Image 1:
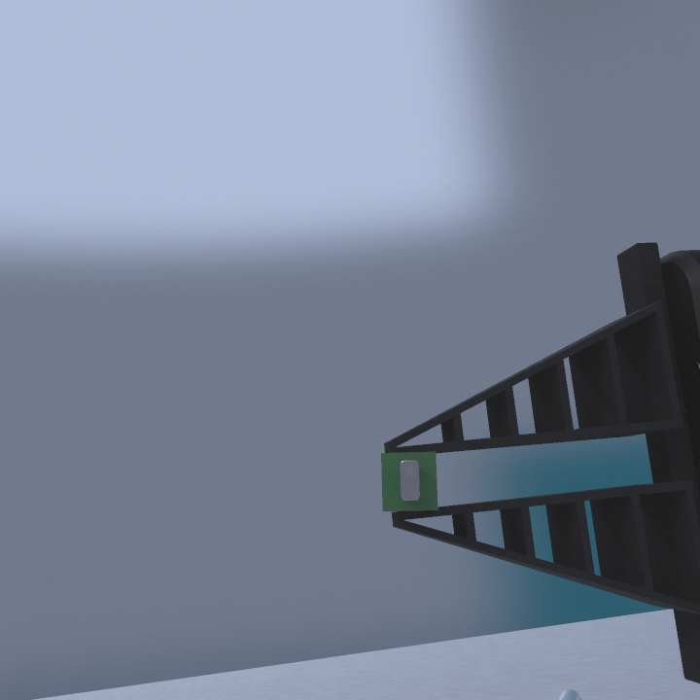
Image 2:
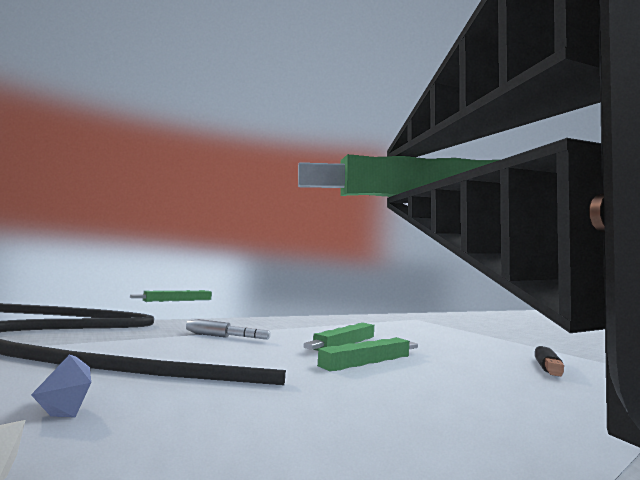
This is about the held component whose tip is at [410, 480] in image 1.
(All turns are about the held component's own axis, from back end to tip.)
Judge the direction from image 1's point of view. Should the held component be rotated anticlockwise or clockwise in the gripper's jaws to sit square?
anticlockwise
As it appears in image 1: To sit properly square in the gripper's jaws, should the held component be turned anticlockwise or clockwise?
anticlockwise
